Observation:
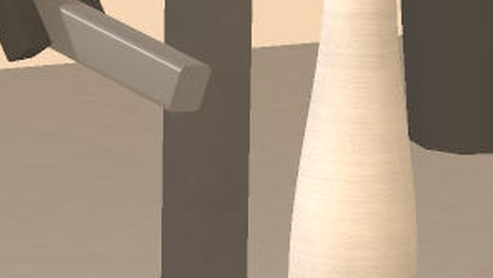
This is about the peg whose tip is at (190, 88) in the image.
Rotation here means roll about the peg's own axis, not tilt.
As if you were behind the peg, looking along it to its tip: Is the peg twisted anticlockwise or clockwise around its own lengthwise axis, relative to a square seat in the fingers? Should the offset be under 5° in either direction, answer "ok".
anticlockwise
